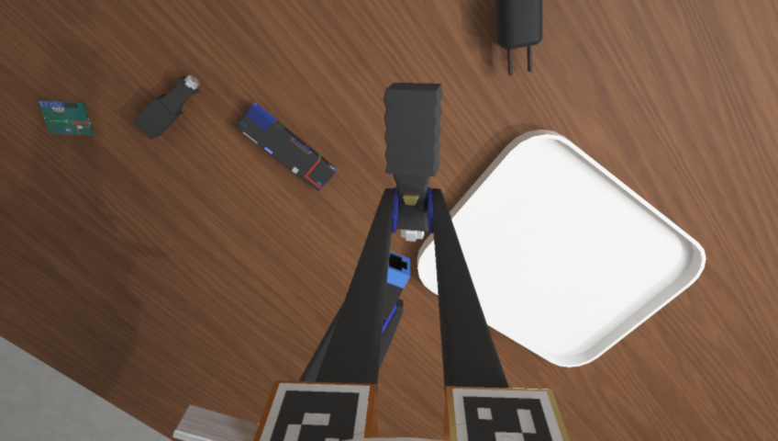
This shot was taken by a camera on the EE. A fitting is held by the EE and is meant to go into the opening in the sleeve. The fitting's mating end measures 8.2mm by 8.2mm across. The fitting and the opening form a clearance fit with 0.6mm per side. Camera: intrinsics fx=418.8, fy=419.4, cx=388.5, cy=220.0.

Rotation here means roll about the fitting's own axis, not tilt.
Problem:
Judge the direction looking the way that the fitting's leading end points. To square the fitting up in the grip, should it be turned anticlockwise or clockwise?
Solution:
anticlockwise
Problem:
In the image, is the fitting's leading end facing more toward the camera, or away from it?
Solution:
away
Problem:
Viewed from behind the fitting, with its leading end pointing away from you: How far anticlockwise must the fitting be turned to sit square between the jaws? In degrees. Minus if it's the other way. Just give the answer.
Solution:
+10
